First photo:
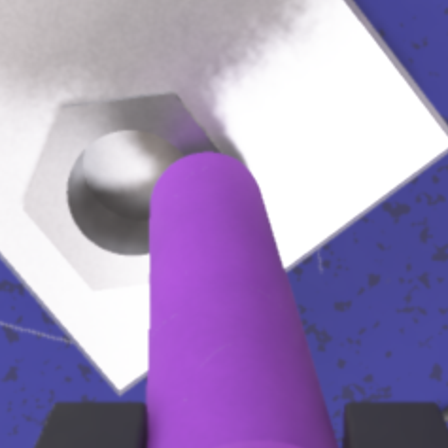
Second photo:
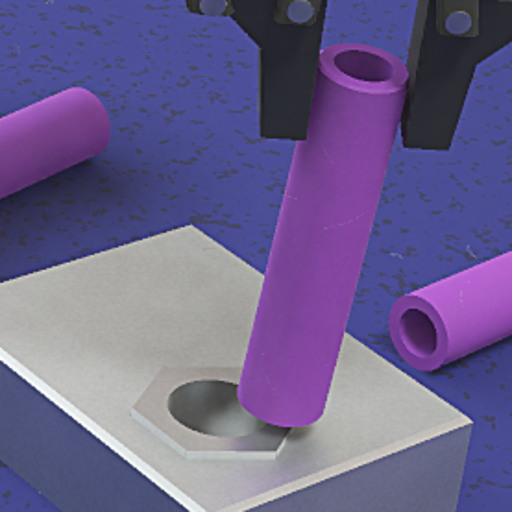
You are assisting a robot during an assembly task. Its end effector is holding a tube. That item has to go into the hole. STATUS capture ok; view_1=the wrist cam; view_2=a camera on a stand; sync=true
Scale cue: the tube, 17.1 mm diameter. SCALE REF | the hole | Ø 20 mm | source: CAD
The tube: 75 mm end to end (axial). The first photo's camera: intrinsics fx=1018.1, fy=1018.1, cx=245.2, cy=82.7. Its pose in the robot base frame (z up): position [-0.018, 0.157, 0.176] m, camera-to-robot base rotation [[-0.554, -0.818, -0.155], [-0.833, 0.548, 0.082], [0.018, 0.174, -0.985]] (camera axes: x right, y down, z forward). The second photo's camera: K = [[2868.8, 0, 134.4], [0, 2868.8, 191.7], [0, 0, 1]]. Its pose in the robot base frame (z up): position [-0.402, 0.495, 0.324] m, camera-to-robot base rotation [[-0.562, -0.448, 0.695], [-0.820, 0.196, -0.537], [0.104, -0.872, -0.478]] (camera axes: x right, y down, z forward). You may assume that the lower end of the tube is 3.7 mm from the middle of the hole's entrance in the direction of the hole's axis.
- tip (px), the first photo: [207, 206]
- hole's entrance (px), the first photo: [132, 194]
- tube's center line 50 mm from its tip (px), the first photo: [230, 378]
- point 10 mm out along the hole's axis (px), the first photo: [125, 213]
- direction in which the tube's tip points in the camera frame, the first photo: [-0.09, -0.23, 0.97]
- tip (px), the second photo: [280, 399]
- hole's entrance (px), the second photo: [218, 408]
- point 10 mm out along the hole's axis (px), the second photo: [224, 364]
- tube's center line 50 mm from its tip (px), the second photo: [335, 182]
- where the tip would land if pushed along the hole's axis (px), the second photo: [278, 415]
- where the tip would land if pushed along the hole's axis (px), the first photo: [207, 199]

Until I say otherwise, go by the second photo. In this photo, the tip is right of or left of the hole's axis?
right

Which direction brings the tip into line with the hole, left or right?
left

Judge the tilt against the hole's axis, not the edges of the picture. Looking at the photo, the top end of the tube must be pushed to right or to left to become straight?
left

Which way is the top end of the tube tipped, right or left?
It's tipped right.

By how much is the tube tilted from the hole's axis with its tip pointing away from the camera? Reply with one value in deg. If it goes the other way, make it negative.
+3

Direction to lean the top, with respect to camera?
Away from the camera.

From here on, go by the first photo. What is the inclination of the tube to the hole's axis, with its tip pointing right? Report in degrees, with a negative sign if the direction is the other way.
-4

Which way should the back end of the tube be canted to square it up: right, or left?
It should be canted left.
